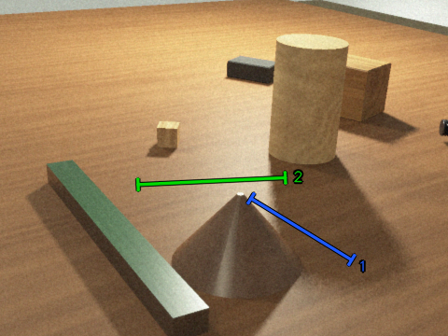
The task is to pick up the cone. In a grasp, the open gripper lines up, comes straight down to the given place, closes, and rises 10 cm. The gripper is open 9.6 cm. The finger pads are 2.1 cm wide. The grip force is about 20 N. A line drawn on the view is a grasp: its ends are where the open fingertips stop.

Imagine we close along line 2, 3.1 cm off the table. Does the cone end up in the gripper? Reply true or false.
false
